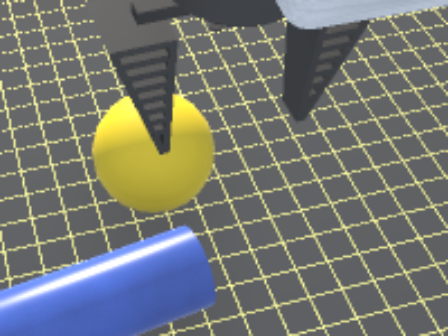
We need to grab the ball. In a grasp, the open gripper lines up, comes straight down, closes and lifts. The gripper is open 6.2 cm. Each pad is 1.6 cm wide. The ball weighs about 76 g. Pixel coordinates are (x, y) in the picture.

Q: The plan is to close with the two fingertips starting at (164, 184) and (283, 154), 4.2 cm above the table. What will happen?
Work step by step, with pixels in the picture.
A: Way in: a finger hits the ball at (159, 162).
Answer: A finger hits the ball on the way in.
